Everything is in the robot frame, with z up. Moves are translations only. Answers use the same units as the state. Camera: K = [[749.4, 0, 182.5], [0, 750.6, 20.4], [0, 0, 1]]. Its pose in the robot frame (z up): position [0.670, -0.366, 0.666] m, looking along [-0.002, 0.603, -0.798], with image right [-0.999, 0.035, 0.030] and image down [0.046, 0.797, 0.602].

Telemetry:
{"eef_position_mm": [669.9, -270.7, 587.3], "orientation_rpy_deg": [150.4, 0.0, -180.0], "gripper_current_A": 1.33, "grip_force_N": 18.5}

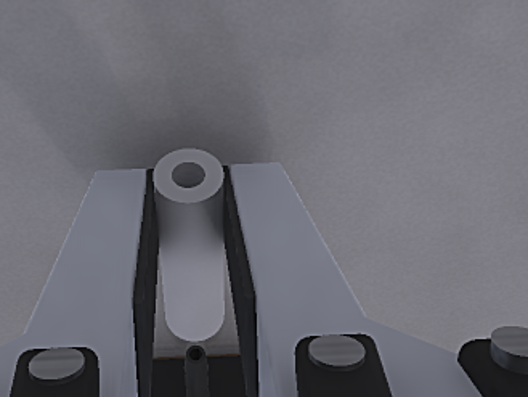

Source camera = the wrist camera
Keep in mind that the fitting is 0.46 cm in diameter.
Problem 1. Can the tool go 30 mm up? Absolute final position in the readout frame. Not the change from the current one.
[669.9, -270.7, 617.3]

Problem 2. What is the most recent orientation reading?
[150.4, 0.0, -180.0]
